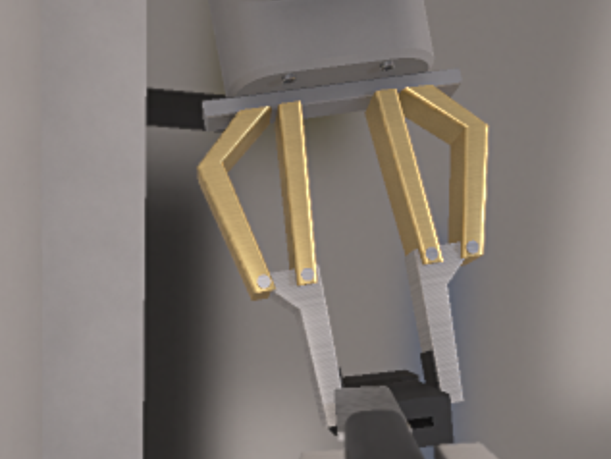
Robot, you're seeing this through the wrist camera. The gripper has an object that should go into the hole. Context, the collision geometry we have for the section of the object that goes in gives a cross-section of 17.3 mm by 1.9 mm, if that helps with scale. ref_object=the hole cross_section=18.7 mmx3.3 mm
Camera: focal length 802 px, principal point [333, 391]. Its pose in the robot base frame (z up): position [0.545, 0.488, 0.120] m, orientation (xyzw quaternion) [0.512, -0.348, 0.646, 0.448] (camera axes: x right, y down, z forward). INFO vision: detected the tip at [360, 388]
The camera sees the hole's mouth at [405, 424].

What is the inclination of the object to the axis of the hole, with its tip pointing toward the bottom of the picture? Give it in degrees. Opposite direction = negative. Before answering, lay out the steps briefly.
Tip at [360, 388]
50 mm back along its center line: [369, 417]
If it were straight, that would be at [396, 411]
The difference has a component of 5.2 px toward the bottom of the picture
At about 3.78 px/mm, that's 5.2 / 3.78 = 1.4 mm
Its tail end leans asin(1.4 / 50) = 2° that way, so its tip points toward the top of the picture
Answer: -2
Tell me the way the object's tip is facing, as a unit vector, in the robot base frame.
[0.49, -0.84, 0.22]
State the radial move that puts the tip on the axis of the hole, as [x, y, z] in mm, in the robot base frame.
[-11.2, -4.6, 16.1]
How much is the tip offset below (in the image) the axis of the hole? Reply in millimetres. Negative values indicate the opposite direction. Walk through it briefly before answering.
Tip at [360, 388], hole at [405, 424]
Gap along the axis ≈ 1.9 mm
Pushed straight in, it lands at [359, 387]
Its miss has a component of 38.1 px toward the top of the picture
Scale that way ≈ 3.02 px/mm
Offset = 38.1 / 3.02 = 12.6 mm
Answer: -12.6
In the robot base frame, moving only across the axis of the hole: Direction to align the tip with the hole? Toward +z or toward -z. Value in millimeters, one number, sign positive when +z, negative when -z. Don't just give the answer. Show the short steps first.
Move to the right ≈ 15.6 mm, along [0.00, 0.09, 1.00]
Move toward the bottom of the picture ≈ 12.6 mm, along [-0.88, -0.47, 0.04]
z: 15.6 × 1.0 + 12.6 × 0.04 = 16.1 mm
Answer: 16.1
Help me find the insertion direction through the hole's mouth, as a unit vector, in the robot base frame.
[0.47, -0.88, 0.08]
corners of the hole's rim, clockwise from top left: [377, 423], [432, 416], [433, 426], [378, 433]
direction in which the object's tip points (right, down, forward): [-0.01, -0.15, 0.99]
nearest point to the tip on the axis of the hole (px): [407, 425]
